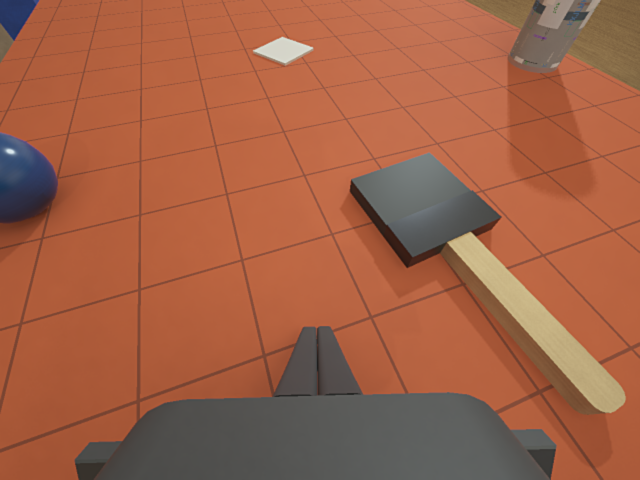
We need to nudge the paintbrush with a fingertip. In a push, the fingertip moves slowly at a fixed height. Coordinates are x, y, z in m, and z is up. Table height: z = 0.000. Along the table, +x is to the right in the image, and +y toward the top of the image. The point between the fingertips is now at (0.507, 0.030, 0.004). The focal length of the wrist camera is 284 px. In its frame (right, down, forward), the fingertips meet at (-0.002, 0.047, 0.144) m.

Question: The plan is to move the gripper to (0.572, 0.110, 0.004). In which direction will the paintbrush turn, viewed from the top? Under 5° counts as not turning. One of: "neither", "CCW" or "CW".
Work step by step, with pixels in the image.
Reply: The push goes from (316, 333) to (413, 212).
In the image, it goes mostly up.
The center of mass is at (446, 232).
The push's line passes left of the center of mass.
Pushing up, left of the center of mass, turns it clockwise.
Answer: CW

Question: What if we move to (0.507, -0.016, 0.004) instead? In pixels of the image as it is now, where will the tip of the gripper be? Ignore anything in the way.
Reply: (316, 444)
